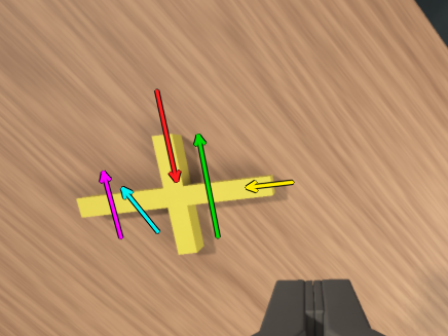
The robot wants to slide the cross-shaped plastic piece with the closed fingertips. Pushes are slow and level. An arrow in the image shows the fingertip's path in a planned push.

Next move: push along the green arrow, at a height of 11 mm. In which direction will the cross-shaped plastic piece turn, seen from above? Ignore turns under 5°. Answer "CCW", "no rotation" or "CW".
CCW

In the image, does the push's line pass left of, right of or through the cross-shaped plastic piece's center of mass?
Right of it

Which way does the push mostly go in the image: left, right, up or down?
up

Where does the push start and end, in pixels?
From [217, 236] to [198, 135]
